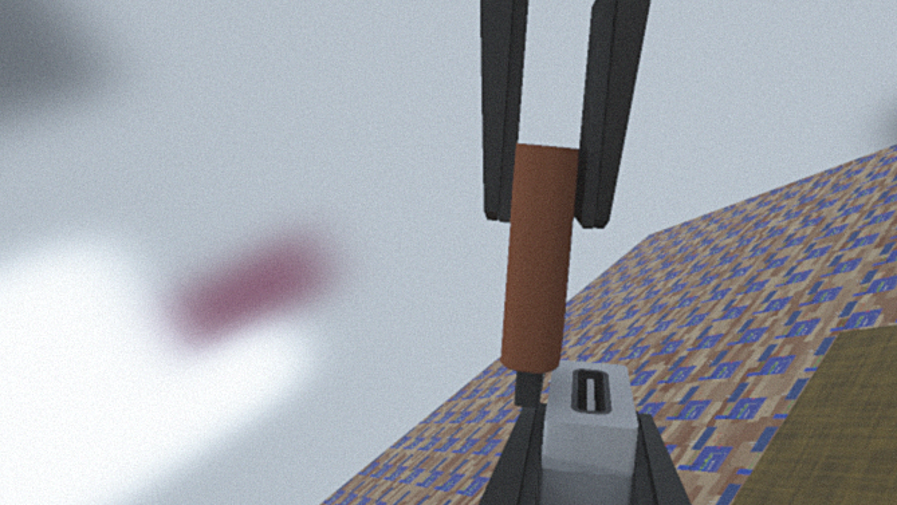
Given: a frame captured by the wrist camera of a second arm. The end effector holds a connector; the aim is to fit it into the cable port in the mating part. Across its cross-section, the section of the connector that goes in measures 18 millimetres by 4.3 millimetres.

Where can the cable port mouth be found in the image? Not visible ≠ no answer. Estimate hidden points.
x=590, y=389
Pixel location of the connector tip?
x=531, y=387
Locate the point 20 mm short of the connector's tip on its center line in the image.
x=539, y=279
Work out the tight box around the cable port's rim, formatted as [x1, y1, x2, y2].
[576, 371, 605, 411]
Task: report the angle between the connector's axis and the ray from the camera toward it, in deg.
68 degrees
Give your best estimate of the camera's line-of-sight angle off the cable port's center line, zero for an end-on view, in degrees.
68 degrees
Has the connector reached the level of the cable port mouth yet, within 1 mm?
Yes
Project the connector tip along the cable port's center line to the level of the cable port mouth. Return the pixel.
x=531, y=387
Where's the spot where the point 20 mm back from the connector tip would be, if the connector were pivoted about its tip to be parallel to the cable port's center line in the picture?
x=539, y=279
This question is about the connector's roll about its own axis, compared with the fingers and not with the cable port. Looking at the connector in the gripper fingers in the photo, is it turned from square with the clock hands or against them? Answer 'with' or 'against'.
with
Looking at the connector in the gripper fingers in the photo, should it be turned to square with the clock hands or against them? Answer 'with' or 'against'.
against
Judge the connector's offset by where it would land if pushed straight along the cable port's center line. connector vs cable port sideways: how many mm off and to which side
11.0 mm, left
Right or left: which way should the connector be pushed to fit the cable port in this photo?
It should be pushed to the right.
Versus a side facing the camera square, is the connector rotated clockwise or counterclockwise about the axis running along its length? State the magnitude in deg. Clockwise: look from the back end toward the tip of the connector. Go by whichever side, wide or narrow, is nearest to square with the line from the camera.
Clockwise, 4 degrees
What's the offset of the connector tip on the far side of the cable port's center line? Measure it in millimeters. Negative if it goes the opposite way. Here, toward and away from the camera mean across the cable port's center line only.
-1.3
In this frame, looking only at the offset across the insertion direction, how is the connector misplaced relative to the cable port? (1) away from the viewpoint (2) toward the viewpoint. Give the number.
2
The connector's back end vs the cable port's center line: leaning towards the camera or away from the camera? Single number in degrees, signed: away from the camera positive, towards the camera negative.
0
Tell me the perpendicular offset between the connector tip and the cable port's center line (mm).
11.1 mm
